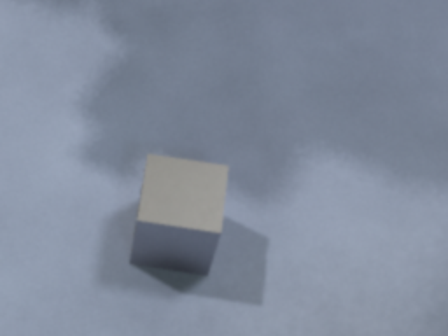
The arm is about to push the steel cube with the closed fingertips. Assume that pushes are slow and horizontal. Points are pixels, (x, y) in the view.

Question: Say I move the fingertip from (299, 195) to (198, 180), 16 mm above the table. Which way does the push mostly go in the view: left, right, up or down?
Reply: left

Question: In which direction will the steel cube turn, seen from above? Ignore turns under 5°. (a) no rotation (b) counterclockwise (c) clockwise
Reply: b
